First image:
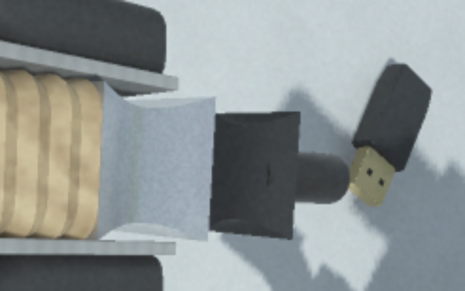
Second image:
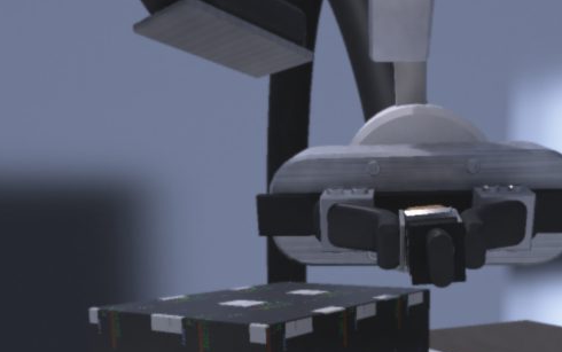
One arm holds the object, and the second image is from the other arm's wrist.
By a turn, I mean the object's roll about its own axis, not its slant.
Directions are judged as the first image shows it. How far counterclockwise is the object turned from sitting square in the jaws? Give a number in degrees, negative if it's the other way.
-4

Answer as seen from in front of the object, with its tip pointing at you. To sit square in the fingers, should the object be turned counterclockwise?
No

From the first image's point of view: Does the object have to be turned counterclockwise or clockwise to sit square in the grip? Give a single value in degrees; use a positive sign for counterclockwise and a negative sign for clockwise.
+4

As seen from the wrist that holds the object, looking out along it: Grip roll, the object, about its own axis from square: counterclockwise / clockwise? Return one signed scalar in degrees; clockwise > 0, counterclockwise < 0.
+4
